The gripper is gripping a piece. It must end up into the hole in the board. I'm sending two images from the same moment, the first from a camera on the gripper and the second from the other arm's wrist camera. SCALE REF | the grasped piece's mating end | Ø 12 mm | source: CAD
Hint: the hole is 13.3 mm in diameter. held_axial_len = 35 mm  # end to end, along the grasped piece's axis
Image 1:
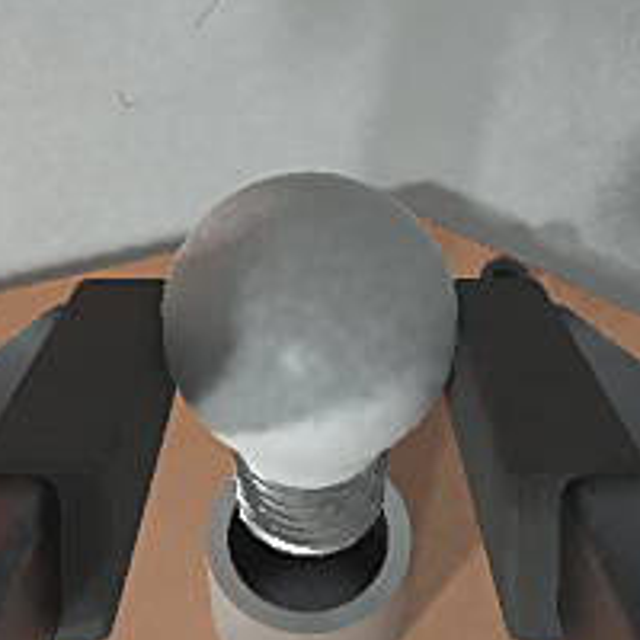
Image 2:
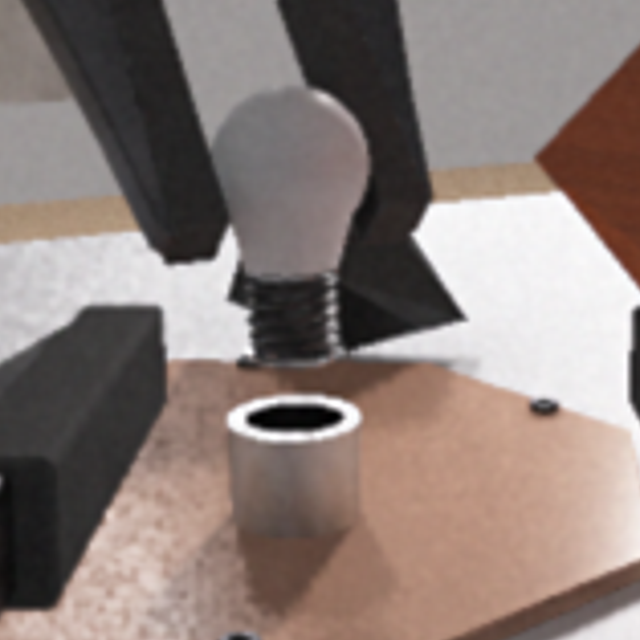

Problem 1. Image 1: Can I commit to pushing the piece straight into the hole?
Yes. It's lined up and straight, so push it straight in.
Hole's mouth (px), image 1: [308, 535]
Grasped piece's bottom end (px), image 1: [309, 488]
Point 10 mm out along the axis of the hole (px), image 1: [308, 479]
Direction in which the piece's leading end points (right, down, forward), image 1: [0.00, 0.61, 0.79]
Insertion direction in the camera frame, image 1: [0.00, 0.61, 0.79]
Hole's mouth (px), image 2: [294, 417]
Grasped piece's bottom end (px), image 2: [292, 356]
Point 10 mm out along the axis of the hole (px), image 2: [293, 342]
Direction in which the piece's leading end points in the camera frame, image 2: [0.01, 0.98, 0.18]
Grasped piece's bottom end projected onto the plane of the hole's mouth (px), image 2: [293, 417]
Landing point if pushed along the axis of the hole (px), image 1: [309, 535]
